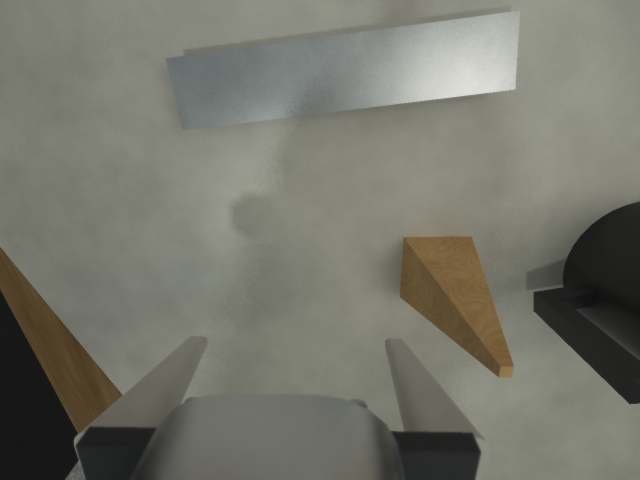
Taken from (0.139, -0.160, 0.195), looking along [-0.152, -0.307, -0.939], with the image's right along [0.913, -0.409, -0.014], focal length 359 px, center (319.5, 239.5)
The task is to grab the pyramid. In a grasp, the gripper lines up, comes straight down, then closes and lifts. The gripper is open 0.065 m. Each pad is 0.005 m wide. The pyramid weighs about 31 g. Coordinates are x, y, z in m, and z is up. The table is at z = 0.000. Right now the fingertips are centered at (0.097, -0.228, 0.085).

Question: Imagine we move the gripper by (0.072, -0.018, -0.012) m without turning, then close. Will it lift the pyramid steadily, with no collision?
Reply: No

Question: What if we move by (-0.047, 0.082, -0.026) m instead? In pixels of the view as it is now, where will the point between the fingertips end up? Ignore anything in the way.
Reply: (98, 178)

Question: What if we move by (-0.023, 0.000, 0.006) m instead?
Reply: (237, 374)
